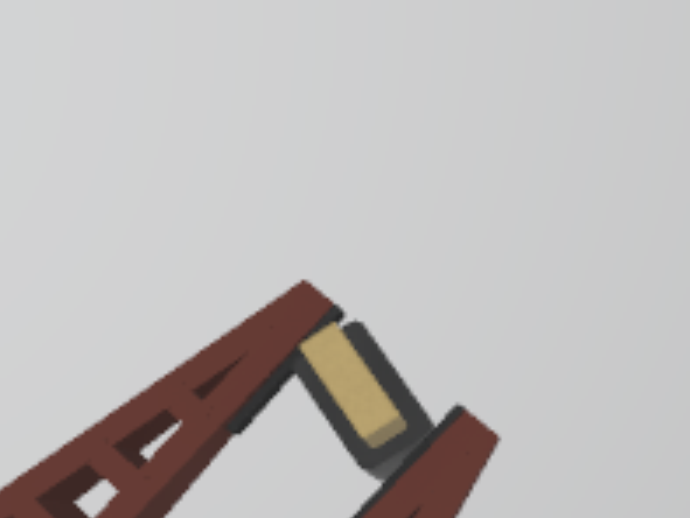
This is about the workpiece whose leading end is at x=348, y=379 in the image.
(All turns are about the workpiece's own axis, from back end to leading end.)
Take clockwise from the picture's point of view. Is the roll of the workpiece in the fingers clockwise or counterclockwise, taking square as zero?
Clockwise
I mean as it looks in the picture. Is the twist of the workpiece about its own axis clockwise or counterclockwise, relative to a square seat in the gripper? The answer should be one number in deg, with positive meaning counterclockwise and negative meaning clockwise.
-15.2
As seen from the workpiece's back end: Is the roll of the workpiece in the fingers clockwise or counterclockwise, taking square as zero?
Counterclockwise
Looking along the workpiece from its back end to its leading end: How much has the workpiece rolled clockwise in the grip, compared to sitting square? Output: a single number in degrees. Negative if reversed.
-15.2
